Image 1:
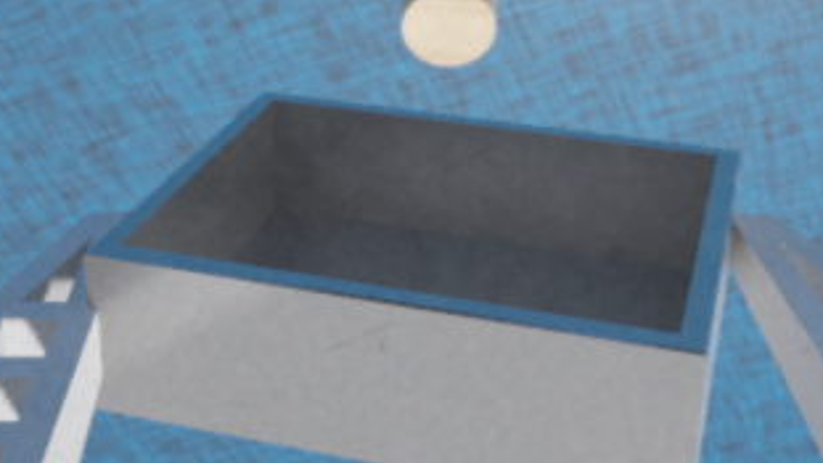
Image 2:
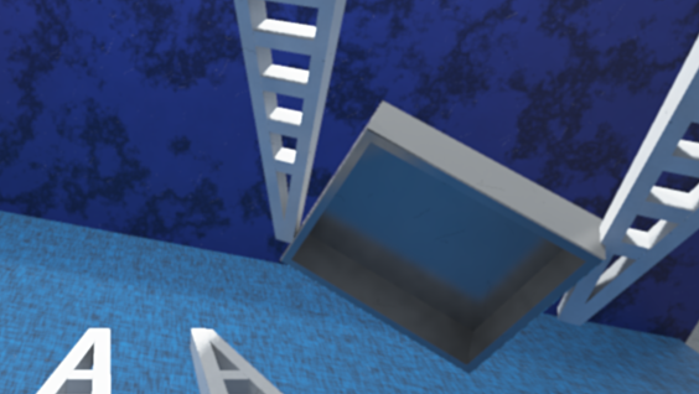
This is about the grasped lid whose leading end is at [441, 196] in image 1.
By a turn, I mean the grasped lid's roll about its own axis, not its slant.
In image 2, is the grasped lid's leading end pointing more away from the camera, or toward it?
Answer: Toward

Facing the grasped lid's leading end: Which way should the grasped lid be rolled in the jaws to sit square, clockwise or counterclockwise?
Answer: Counterclockwise

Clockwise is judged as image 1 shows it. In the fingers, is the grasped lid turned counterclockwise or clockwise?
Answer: Clockwise
